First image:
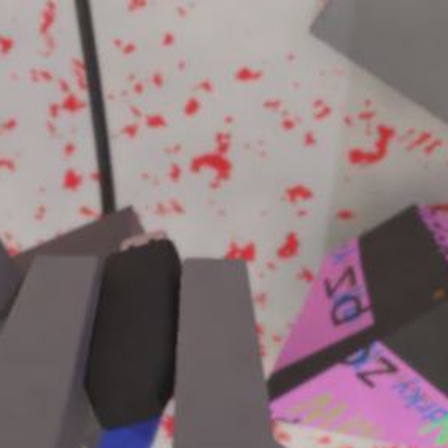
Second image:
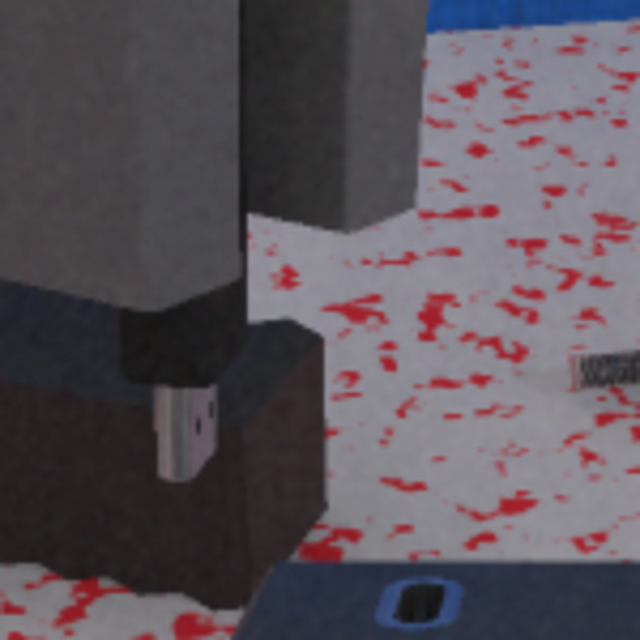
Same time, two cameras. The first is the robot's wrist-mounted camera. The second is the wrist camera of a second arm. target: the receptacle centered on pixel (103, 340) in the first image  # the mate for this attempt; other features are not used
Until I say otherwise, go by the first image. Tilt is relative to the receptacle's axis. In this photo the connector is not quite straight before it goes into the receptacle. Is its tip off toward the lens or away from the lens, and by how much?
Toward the lens, 6°
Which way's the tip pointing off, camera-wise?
Toward the camera.
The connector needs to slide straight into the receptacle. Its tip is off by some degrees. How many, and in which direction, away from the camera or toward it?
6 degrees, toward the camera.
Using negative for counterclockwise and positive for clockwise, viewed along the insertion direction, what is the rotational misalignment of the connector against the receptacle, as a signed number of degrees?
+4°
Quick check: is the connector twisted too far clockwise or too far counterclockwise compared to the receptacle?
clockwise
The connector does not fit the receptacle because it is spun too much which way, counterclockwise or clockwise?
clockwise
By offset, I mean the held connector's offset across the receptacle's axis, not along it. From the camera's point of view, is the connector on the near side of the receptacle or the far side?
The near side.
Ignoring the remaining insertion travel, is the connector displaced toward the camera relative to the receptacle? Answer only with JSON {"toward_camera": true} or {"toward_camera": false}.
{"toward_camera": true}
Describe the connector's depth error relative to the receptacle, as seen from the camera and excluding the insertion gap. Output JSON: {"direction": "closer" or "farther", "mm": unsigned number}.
{"direction": "closer", "mm": 23.0}
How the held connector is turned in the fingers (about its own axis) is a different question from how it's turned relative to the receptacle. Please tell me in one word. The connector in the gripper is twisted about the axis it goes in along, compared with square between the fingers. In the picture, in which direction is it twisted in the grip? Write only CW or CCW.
CCW
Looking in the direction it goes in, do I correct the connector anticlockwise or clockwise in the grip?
clockwise
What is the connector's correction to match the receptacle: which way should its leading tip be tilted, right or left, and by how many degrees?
Left, 2 degrees
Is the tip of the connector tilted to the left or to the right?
The tip is tilted to the right.
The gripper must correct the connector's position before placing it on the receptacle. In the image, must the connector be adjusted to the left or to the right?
To the left
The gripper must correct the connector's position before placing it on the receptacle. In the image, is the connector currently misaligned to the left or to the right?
To the right
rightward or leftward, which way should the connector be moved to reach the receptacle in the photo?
leftward
